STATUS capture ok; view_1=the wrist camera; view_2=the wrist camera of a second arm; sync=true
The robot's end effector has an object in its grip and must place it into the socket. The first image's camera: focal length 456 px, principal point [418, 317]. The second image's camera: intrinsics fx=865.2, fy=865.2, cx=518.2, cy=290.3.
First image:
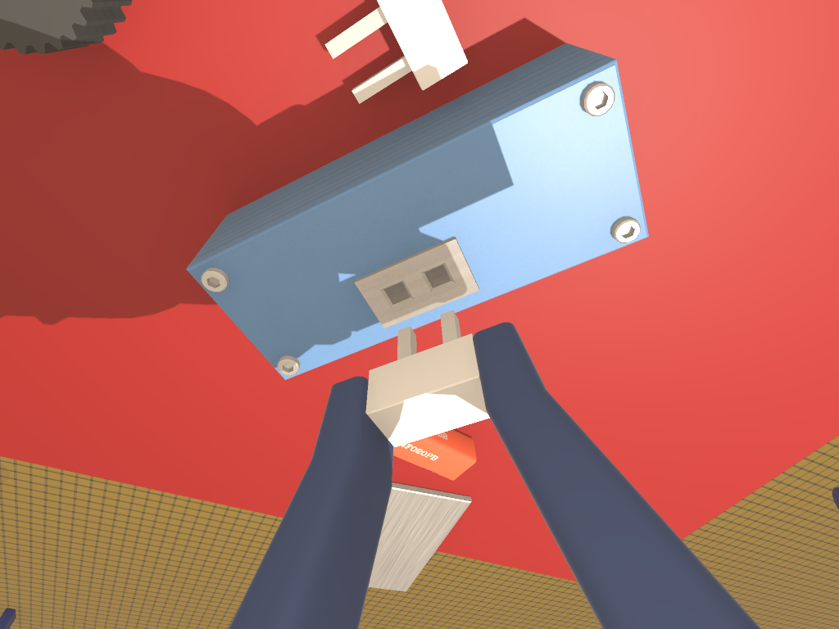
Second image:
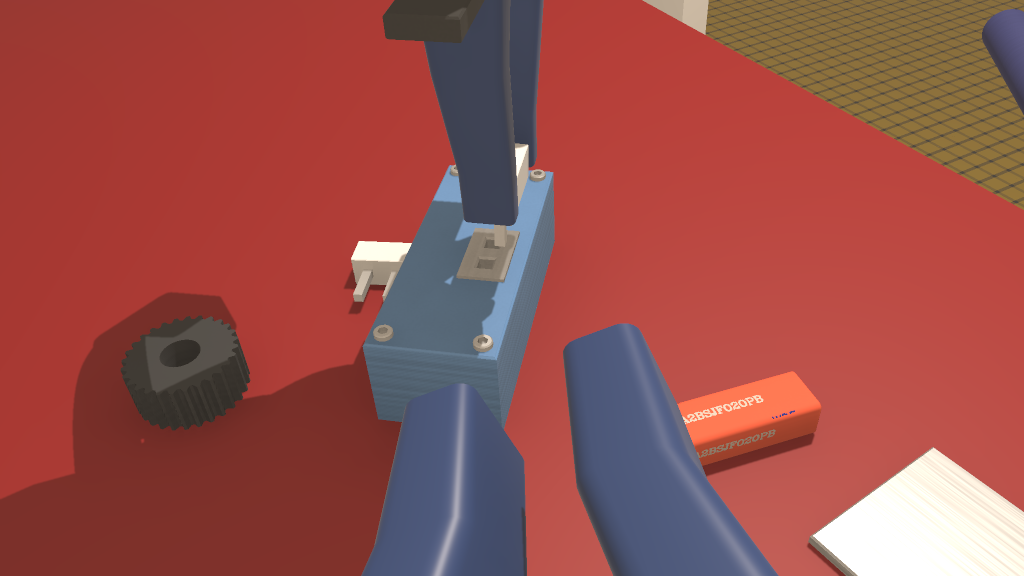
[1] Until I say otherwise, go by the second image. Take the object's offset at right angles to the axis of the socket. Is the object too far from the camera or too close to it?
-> Too close to the camera, by 1.9 mm.

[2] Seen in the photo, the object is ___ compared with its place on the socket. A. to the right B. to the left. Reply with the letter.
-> A

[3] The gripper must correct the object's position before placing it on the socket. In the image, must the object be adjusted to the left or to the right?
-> To the left

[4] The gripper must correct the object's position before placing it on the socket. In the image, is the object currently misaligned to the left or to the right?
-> To the right
